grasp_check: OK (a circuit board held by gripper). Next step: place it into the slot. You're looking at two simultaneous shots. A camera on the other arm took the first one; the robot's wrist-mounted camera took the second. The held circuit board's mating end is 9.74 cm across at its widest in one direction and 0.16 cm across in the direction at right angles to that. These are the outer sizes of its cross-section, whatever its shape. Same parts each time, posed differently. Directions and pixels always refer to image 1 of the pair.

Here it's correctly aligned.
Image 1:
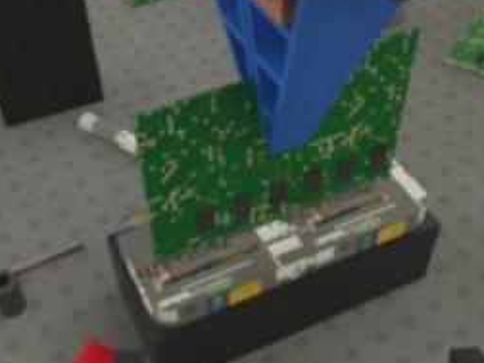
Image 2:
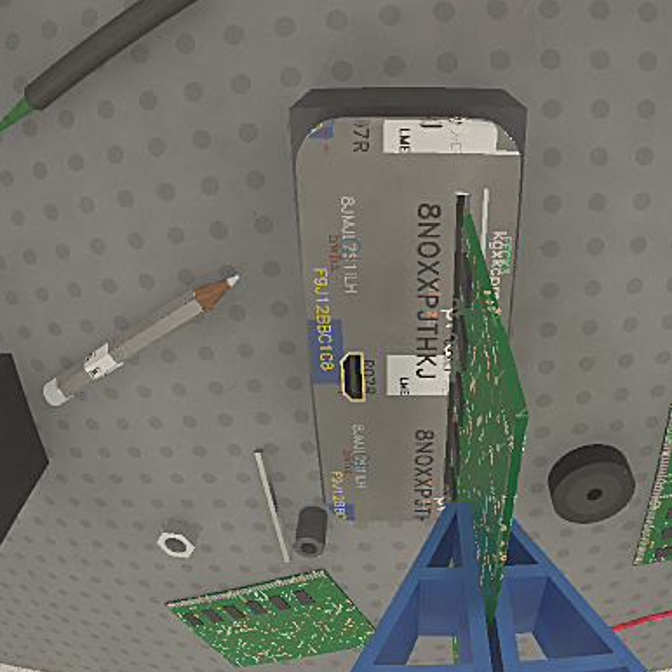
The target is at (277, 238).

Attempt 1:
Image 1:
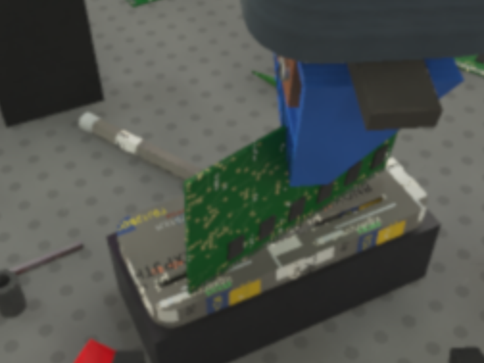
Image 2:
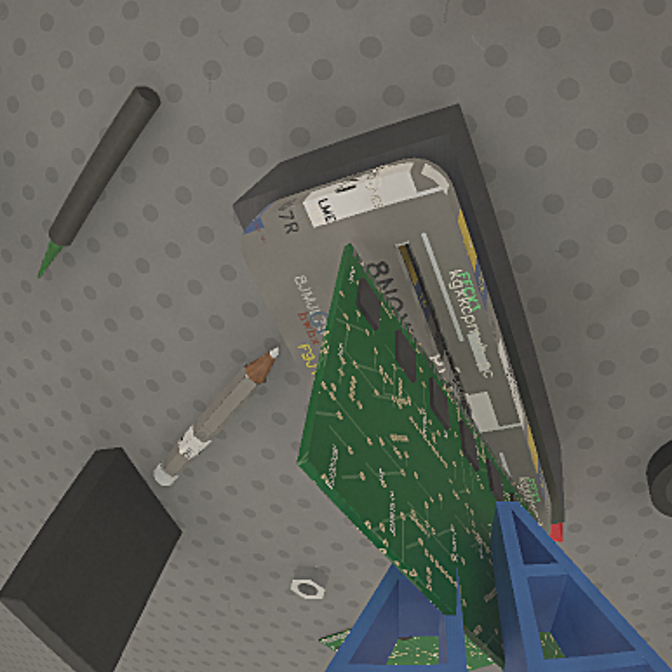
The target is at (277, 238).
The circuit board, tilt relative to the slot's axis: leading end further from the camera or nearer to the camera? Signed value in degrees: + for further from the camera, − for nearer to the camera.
8

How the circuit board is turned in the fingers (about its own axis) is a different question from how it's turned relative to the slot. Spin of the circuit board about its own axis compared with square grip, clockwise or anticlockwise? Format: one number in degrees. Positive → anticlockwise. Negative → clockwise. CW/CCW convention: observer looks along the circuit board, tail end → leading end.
31
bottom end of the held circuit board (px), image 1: (292, 227)
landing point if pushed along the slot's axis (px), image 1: (292, 231)

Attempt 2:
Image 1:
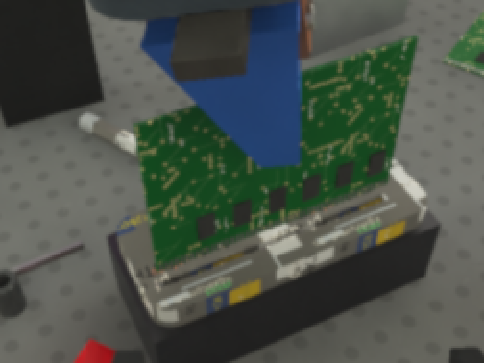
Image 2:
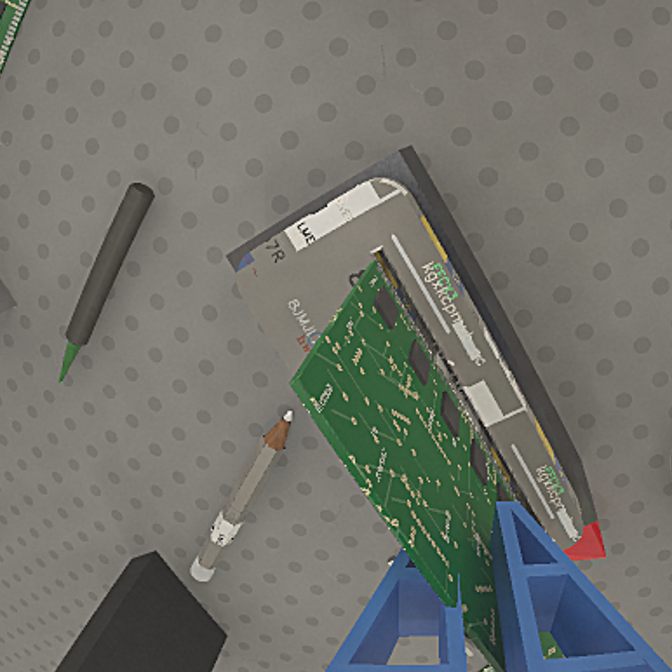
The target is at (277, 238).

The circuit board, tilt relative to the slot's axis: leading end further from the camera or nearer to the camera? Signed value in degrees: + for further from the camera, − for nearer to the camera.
0

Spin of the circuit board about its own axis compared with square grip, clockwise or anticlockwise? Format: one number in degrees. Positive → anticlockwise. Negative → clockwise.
30
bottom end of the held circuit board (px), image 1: (277, 224)
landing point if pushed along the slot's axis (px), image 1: (277, 238)

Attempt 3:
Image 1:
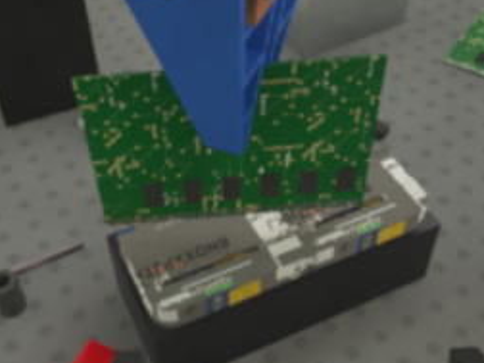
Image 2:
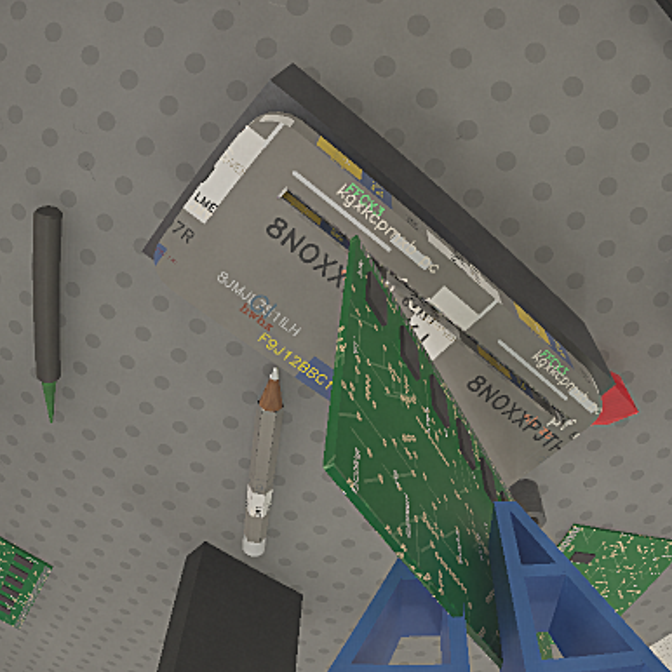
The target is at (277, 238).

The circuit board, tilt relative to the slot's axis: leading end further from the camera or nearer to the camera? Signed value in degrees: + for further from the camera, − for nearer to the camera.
0

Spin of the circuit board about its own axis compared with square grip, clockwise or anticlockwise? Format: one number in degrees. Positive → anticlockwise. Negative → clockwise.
27
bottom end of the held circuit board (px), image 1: (235, 214)
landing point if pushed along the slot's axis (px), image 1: (235, 230)

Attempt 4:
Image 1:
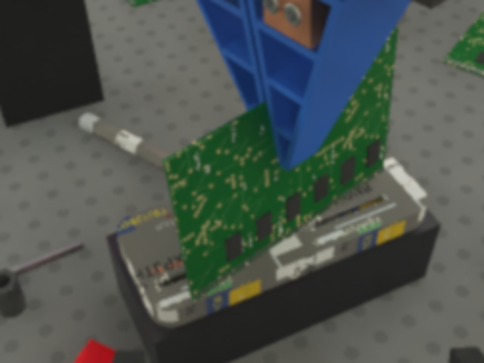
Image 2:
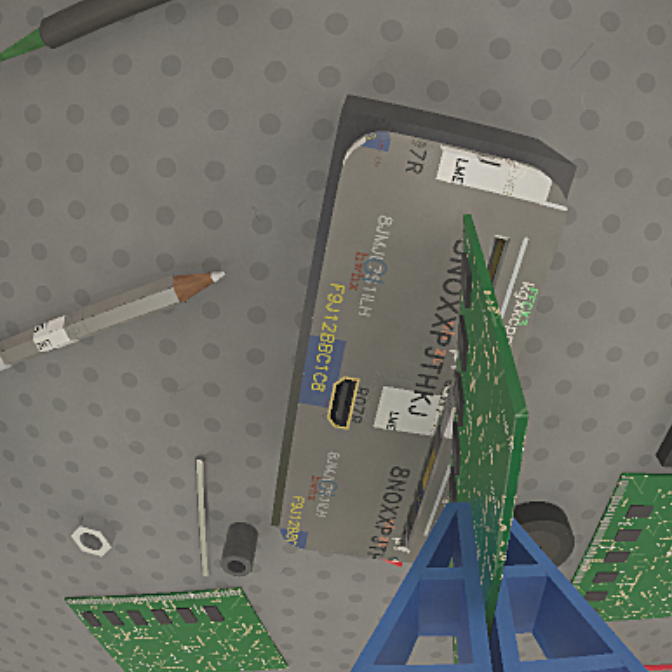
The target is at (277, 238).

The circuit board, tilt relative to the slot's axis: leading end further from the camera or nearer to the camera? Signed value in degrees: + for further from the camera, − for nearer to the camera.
-1

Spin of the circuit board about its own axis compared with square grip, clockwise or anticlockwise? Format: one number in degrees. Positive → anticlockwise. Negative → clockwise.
0
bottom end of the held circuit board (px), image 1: (294, 231)
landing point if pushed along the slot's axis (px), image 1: (294, 234)

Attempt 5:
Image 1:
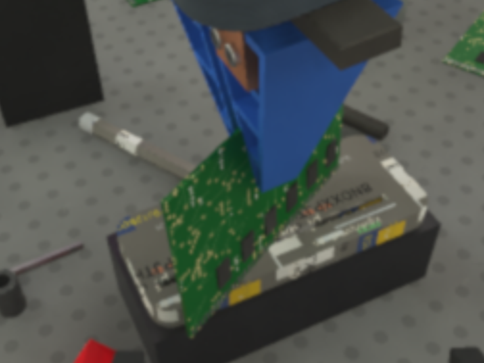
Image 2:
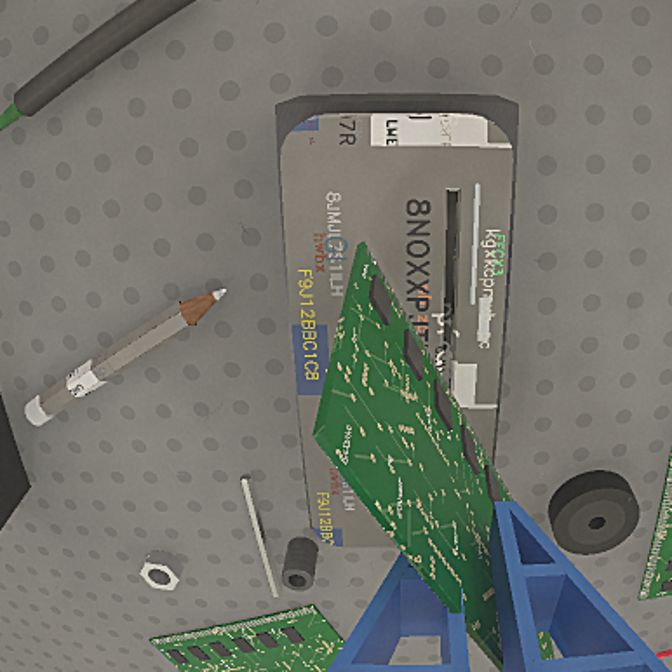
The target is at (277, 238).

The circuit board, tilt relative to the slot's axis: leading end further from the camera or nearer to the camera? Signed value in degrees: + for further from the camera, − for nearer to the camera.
1

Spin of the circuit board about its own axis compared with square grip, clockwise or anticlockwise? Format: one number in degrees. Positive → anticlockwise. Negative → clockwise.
28
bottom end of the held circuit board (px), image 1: (270, 244)
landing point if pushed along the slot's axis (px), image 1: (270, 247)
